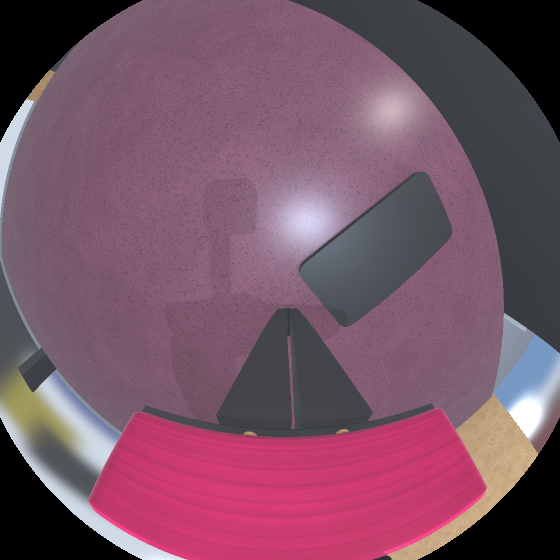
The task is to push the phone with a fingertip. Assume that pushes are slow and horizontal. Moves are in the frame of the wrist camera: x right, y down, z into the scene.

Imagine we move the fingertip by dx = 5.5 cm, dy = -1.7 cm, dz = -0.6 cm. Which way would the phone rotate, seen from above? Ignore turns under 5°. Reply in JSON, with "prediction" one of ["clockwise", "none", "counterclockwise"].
{"prediction": "counterclockwise"}

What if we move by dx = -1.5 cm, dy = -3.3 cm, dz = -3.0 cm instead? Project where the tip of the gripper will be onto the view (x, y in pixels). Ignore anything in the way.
(268, 277)

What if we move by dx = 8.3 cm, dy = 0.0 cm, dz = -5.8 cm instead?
(408, 324)

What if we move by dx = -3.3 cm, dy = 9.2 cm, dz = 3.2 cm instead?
(257, 385)

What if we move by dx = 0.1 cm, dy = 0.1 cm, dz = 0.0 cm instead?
(288, 316)

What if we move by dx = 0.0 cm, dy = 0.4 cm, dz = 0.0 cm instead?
(287, 319)

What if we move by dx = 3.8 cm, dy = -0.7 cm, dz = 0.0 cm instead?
(329, 306)

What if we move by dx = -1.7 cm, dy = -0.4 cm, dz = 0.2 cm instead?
(268, 310)
